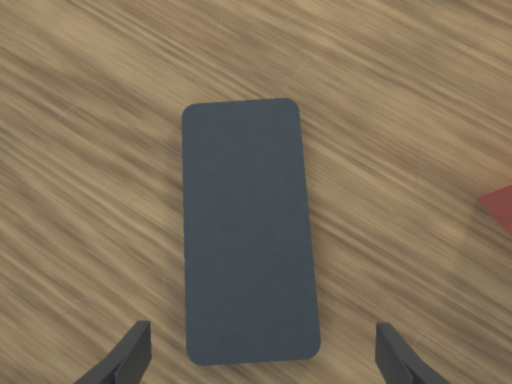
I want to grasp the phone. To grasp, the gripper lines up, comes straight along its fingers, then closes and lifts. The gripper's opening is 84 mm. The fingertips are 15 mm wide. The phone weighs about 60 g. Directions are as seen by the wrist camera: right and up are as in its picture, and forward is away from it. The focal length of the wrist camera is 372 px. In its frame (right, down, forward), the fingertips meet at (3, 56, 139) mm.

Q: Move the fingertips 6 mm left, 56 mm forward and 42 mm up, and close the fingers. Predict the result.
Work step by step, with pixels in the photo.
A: Open fingertips: (168, 218) and (328, 218)
Their height above the table: 8 mm
Way in: clear.
The fingers overlap it by 3 mm from their tips.
Width at the pads: 66 mm
Once gripped, the pads press on it about 5° from head-on.
Weight: about 60 g
Center of mass: (246, 222)
The pads can hold that.
Answer: It's held firmly, and lifts cleanly.
